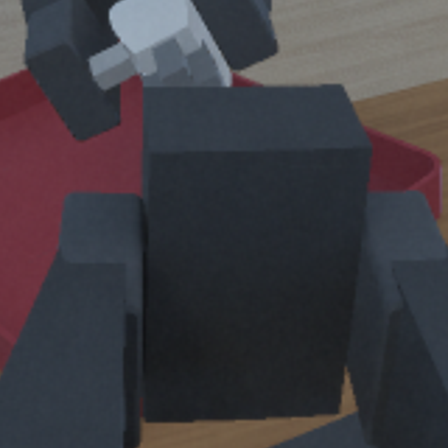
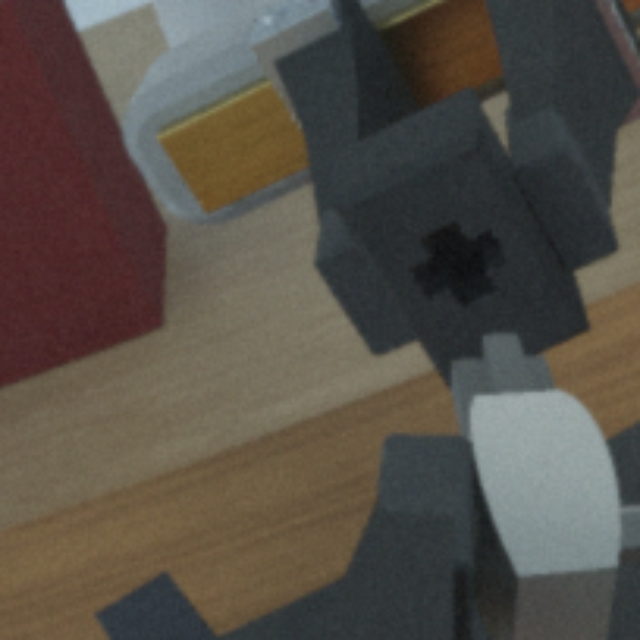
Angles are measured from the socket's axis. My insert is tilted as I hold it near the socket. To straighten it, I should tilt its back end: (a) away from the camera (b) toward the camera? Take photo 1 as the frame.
b
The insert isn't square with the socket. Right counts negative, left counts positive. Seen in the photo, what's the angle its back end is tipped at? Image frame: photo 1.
3.4°
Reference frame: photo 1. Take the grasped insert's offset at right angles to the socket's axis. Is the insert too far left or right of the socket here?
left
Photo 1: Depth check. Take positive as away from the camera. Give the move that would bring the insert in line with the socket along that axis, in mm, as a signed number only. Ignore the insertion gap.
+1
